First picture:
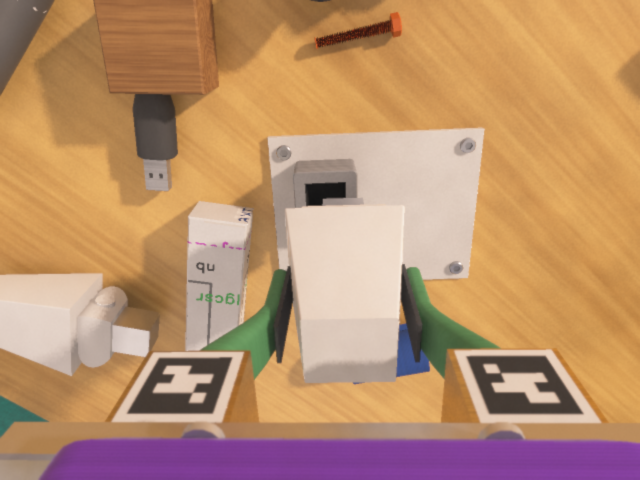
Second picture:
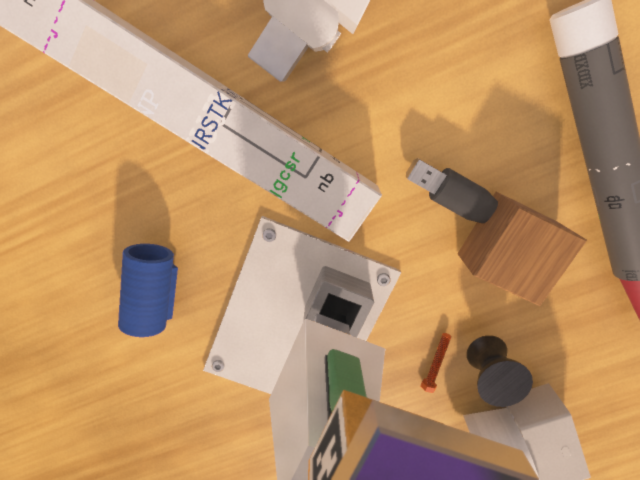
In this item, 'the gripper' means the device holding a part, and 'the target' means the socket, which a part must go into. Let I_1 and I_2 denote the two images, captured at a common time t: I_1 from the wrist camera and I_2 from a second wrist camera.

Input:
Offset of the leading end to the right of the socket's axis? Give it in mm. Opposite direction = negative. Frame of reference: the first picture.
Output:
+5.5
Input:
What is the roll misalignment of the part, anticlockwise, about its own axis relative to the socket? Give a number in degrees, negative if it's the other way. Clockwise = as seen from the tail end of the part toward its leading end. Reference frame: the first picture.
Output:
0.0
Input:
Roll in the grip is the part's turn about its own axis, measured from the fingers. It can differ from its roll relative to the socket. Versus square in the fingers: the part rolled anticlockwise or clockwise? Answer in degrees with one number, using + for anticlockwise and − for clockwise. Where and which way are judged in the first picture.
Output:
0.0
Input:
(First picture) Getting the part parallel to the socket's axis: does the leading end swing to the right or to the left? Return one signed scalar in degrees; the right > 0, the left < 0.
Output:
-1.4
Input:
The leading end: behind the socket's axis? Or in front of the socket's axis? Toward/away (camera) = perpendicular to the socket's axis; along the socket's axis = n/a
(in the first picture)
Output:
Behind
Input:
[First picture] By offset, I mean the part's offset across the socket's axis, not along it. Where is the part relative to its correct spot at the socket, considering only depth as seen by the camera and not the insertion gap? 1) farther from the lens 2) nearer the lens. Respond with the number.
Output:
1
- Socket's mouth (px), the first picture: (326, 202)
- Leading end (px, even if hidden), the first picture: (343, 215)
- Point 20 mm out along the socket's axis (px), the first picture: (326, 224)
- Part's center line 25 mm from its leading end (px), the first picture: (344, 249)
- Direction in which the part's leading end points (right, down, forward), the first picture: [0.03, -0.43, 0.90]
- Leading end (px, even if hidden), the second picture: (326, 332)
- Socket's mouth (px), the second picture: (338, 314)
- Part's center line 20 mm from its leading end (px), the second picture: (325, 363)
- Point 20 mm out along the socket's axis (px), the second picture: (339, 342)
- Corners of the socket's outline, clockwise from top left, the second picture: (328, 293), (361, 306), (347, 334), (315, 322)
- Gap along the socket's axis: 6.7 mm
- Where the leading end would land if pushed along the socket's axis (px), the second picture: (326, 323)
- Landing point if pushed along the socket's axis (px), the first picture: (342, 208)
